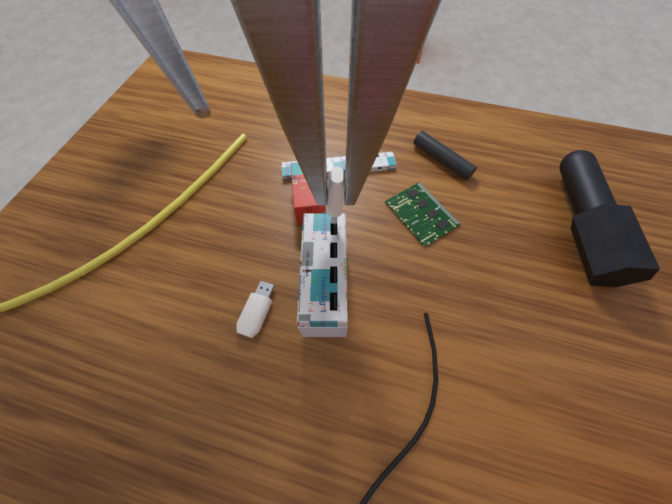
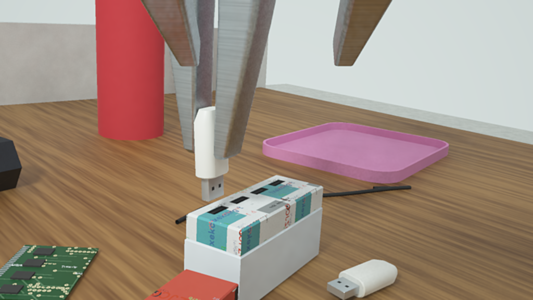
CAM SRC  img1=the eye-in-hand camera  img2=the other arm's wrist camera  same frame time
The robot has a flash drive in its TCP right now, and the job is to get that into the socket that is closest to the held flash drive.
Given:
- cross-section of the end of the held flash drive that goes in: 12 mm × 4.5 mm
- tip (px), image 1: (333, 216)
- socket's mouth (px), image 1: (333, 227)
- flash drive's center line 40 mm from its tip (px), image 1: (336, 179)
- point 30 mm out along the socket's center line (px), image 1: (333, 203)
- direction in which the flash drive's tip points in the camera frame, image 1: [-0.05, 0.47, 0.88]
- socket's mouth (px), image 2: (218, 210)
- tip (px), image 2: (213, 197)
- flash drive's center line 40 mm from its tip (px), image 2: (210, 116)
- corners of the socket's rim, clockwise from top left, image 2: (206, 212), (221, 205), (229, 207), (214, 214)
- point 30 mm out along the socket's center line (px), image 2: (220, 152)
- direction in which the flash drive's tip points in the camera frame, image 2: [0.00, 0.97, 0.24]
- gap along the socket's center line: 0.78 cm
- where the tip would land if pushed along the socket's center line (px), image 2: (212, 212)
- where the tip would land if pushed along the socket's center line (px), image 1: (333, 222)
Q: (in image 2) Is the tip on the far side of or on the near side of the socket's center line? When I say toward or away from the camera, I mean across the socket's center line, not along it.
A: near side
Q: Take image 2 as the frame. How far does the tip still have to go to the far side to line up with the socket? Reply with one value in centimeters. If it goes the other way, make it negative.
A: 0.35
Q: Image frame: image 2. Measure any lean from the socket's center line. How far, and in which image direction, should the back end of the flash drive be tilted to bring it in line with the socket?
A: 3° to the right
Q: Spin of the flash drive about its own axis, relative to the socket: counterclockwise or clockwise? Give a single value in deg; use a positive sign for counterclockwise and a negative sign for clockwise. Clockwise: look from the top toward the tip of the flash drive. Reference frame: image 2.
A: 0
